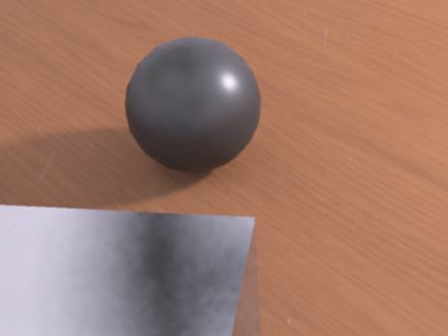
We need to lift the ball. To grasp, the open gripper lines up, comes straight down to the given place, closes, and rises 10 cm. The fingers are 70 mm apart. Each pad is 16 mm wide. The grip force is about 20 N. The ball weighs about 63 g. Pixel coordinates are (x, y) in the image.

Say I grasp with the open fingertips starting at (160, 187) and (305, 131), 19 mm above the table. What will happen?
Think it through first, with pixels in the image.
Way in: clear.
The fingers overlap it by 26 mm from their tips.
They only catch its edge, so the first finger pushes it aside.
Answer: A finger catches its edge, and pushes it aside.
